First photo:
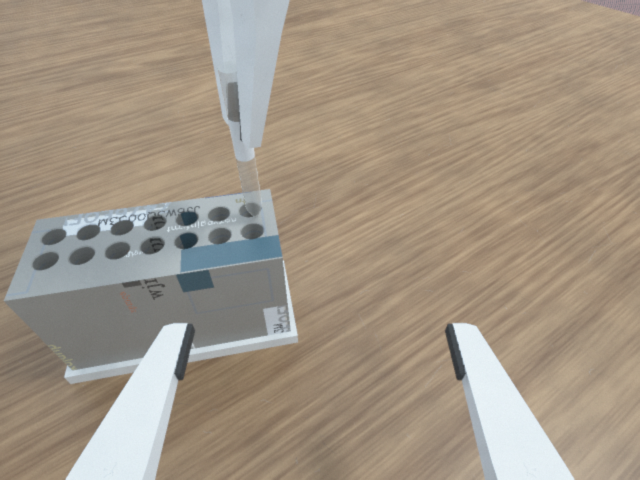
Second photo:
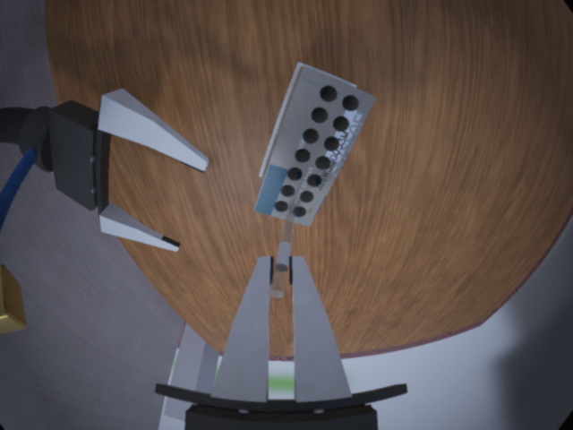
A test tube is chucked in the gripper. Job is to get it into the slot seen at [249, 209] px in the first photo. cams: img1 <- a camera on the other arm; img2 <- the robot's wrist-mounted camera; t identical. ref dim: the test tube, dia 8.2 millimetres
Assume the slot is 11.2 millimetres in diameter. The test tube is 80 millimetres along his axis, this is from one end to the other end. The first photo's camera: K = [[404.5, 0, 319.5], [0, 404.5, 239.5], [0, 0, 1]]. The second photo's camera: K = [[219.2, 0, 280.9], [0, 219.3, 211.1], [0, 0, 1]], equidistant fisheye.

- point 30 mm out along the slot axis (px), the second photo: (300, 237)
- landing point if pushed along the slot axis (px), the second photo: (291, 212)

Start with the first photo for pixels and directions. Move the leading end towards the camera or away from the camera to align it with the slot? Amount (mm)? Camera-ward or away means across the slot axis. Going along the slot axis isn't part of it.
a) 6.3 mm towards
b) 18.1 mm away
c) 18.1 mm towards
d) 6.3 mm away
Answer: d

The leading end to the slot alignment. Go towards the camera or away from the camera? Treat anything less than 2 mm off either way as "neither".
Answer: away
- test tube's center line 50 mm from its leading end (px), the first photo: (241, 136)
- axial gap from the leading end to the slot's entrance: 0.3 mm
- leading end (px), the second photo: (291, 212)

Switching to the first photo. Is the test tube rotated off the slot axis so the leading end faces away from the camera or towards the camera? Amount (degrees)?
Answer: away, 6°

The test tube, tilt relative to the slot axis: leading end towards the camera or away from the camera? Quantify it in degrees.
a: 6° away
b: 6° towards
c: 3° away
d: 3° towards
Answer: a
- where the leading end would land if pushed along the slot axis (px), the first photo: (256, 216)
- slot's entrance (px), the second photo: (299, 212)
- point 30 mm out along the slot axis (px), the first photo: (241, 161)
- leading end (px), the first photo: (255, 216)

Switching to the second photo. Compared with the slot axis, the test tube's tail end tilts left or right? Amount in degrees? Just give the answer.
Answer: left, 5°

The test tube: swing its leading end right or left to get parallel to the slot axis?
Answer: left
